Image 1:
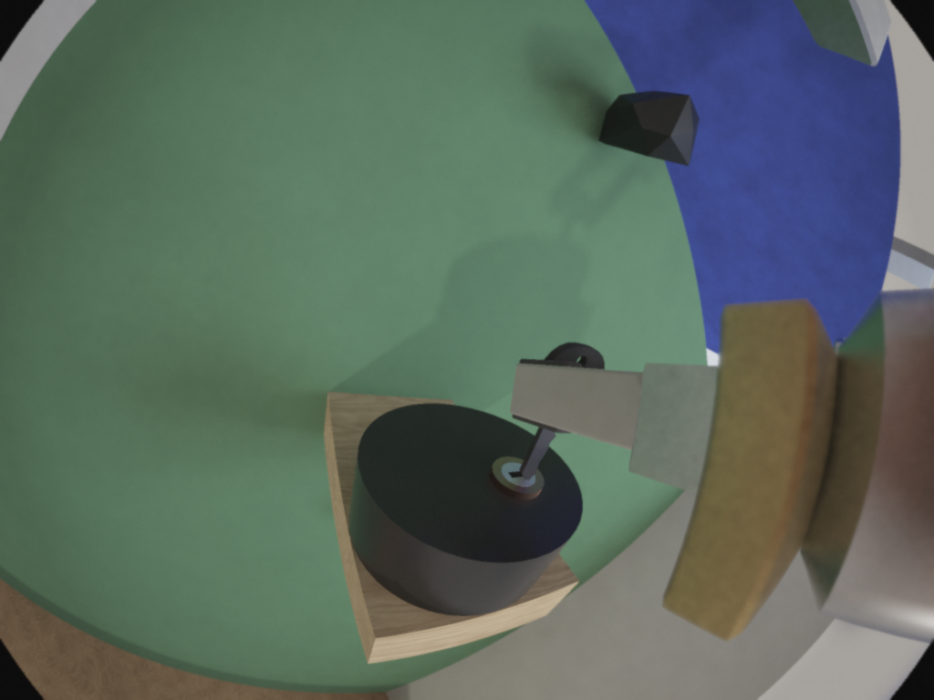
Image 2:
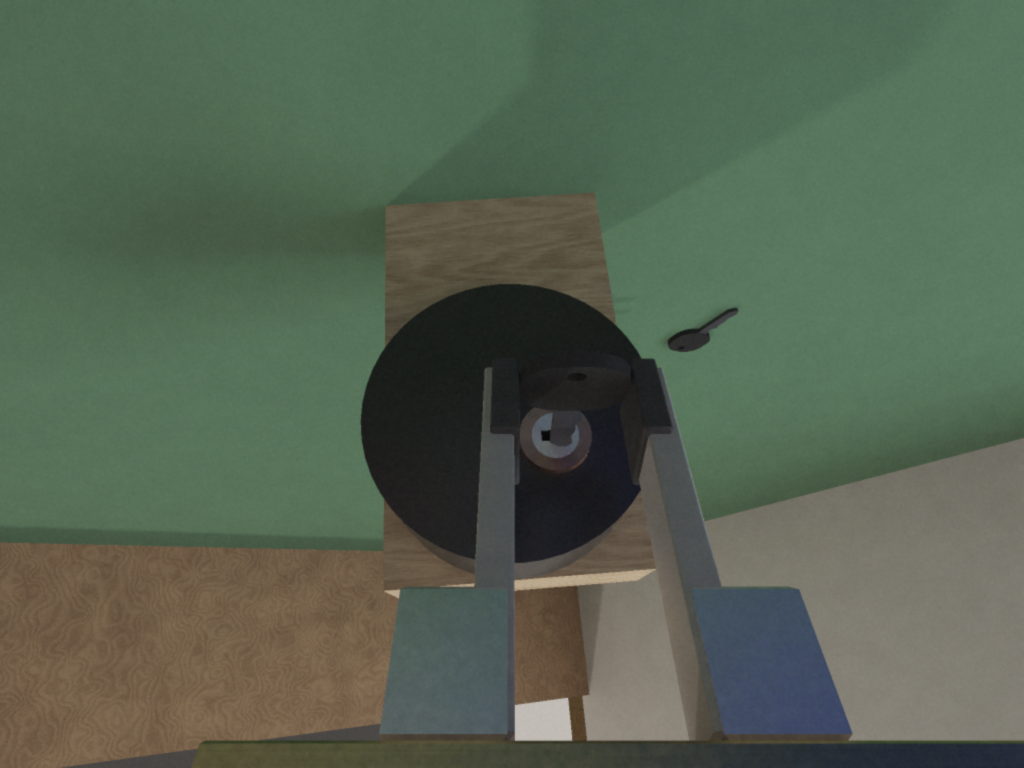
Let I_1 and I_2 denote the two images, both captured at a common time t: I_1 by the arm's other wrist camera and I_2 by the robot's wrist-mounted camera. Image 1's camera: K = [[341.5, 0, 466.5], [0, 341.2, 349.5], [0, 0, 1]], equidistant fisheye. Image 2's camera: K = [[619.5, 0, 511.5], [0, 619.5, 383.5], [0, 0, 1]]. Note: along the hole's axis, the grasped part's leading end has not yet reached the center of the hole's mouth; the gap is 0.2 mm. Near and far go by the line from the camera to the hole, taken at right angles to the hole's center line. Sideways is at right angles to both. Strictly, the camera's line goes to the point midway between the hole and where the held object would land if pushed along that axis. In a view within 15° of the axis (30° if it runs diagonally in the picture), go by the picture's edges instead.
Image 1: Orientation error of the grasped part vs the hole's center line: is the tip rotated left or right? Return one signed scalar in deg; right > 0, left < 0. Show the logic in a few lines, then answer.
Tip at (525, 477)
50 mm back along its center line: (583, 348)
If it were straight, that would be at (584, 348)
The difference has a component of 1.7 px left
At about 3.33 px/mm, that's 1.7 / 3.33 = 0.5 mm
Its tail end leans asin(0.5 / 50) = 1° that way, so its tip points right
Answer: +1
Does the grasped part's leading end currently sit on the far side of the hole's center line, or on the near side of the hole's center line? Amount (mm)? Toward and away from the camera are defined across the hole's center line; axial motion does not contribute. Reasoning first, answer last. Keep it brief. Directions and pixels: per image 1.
Image 1: tip at (525, 477), hole at (518, 474)
Image 2: tip at (562, 442), hole at (555, 435)
Let g be the gap along the axis, d the offset away from image 1's camera, and s the offset to the right in image 1
s ≈ 2.8 mm
In image 1 it looks -0.1 mm out along the axis: 0.82 g + 0.58 d - 0.01 s = -0.1
In image 2 it looks -1.6 mm out along the axis: 0.33 g + 0.8 d - 0.5 s = -1.6
Solving: g = 0.1 mm, d = -0.3 mm
Answer: Near side, 0.3 mm
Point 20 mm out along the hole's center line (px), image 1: (540, 428)
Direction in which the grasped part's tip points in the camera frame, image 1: [-0.27, 0.91, 0.32]
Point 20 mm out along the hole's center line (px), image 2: (560, 408)
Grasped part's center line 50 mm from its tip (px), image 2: (578, 361)
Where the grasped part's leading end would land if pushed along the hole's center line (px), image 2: (562, 442)
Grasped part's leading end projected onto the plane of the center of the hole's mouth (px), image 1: (525, 478)
